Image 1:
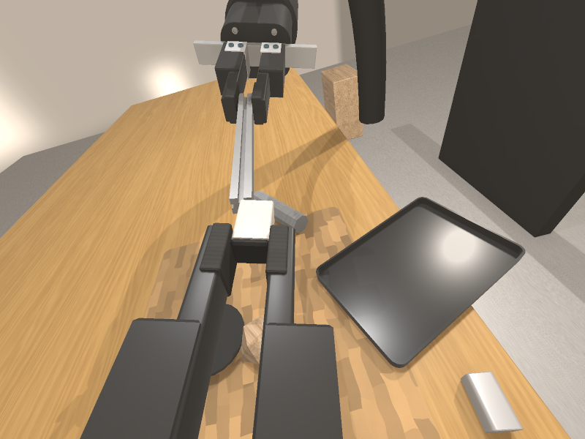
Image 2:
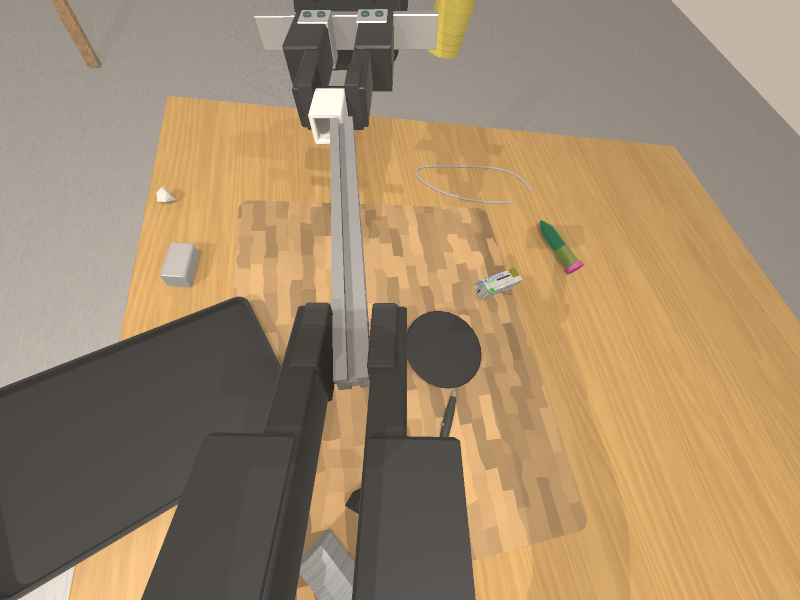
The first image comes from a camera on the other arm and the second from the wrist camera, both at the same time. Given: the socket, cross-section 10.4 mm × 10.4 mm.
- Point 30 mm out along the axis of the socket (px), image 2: (318, 173)
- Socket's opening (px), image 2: (327, 130)
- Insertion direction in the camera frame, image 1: [-0.03, 0.75, -0.66]
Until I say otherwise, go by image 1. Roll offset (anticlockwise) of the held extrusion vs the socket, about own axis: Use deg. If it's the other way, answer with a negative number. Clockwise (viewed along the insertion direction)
0
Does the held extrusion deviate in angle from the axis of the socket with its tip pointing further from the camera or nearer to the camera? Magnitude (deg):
Nearer, 2 degrees
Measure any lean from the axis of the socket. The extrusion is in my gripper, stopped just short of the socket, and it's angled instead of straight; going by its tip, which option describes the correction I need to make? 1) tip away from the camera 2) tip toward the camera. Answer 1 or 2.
1
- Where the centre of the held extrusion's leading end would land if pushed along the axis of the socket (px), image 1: (241, 207)
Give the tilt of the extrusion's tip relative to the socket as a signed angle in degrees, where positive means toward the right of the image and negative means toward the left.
+7°
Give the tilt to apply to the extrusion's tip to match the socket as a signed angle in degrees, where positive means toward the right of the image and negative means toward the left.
-7°
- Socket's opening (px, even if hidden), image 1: (258, 211)
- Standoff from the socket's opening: 0.13 cm
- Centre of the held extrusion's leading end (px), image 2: (342, 128)
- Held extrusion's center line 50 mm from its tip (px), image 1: (244, 146)
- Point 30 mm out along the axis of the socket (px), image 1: (264, 171)
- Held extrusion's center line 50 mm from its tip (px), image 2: (346, 207)
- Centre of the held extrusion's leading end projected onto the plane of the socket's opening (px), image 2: (343, 126)
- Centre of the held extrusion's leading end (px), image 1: (242, 205)
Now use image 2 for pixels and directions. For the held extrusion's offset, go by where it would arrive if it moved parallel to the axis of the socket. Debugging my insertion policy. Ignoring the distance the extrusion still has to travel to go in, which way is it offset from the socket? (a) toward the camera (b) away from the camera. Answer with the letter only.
a
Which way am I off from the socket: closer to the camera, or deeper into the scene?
Closer to the camera.
